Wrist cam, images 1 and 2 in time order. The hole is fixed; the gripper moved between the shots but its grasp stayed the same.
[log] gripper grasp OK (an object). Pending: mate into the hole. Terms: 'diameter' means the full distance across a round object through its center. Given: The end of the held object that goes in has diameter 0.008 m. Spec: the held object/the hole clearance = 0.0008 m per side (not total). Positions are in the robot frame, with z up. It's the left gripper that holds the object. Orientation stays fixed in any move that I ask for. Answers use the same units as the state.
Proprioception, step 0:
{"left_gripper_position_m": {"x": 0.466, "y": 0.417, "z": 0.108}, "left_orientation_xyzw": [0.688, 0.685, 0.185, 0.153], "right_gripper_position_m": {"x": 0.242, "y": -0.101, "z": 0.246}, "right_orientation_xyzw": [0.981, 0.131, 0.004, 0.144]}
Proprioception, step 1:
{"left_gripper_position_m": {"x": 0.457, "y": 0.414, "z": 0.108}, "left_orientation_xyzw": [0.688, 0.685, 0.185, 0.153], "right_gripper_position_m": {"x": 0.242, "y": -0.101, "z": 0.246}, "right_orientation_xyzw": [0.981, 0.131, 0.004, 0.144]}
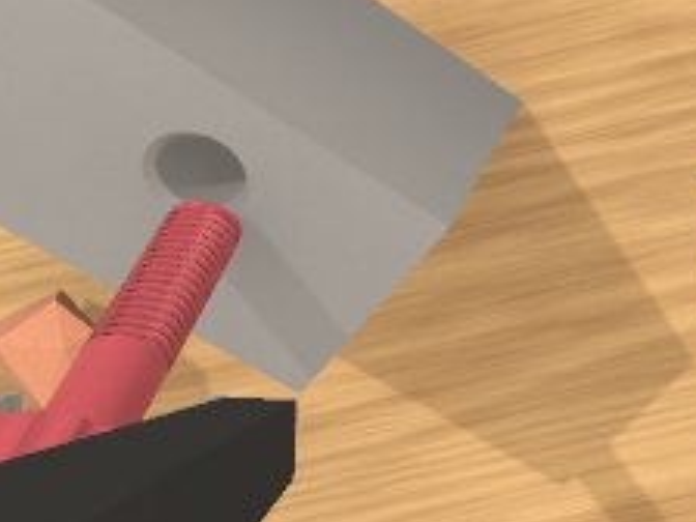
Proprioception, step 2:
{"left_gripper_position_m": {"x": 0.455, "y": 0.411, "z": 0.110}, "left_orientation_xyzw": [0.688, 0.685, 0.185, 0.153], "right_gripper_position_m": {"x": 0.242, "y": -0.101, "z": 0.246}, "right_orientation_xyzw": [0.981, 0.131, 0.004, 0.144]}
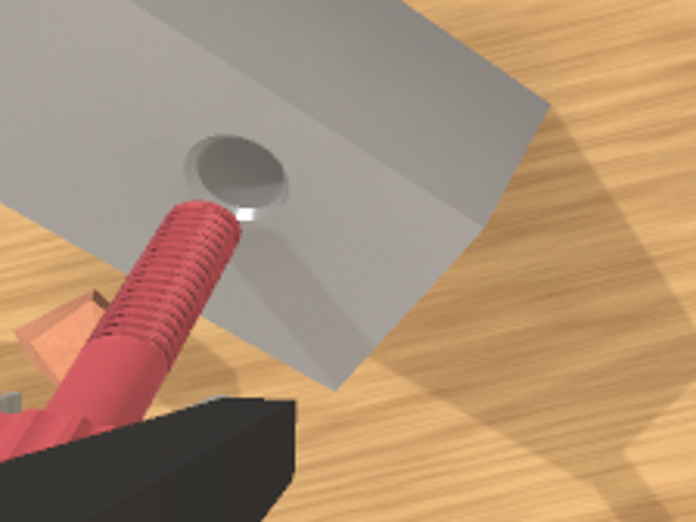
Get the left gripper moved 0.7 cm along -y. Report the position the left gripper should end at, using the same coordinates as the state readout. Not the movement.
{"x": 0.455, "y": 0.404, "z": 0.110}
